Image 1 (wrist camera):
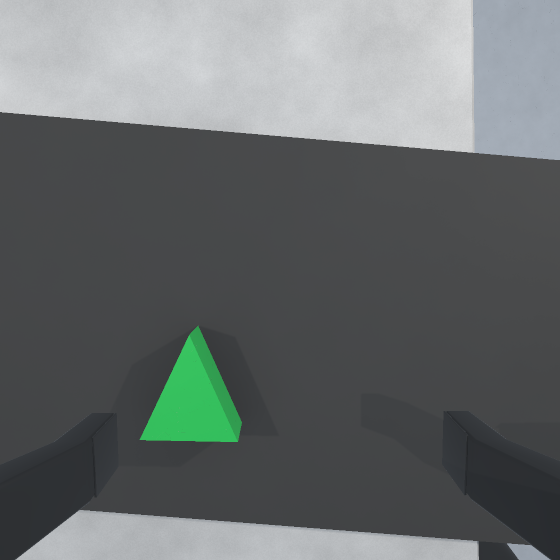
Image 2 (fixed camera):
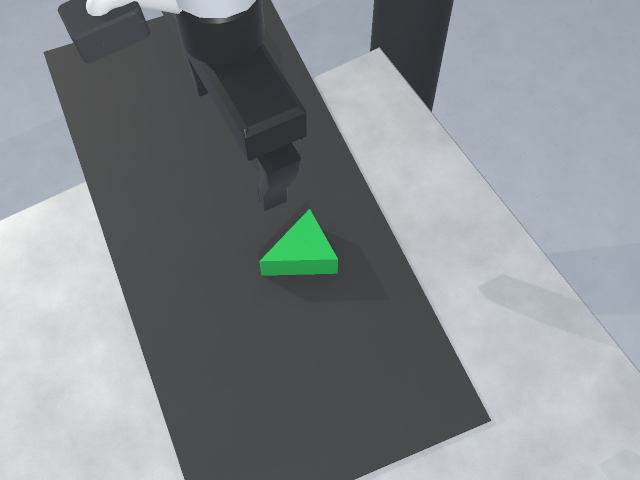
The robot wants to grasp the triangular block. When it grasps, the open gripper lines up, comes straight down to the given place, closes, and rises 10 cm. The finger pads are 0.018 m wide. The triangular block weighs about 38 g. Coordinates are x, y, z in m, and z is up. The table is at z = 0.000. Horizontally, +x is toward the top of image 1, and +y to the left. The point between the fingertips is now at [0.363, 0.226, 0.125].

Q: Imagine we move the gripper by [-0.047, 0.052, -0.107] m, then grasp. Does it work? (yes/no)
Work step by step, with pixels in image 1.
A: Open fingertips: [94, 437] and [281, 436]
Their height above the table: 0.017 m
Way in: clear.
The fingers overlap it by 0.010 m from their tips.
Width at the pads: 0.053 m
Once gripped, the pads press on it head-on.
Weight: about 38 g
Center of mass: [193, 397], 0.018 m horizontally from the middle of where it's gripped
The pads can hold that.
Answer: yes

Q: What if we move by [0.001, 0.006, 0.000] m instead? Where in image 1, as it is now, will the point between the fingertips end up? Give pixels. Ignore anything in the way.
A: [263, 434]

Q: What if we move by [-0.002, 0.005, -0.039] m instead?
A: [267, 401]
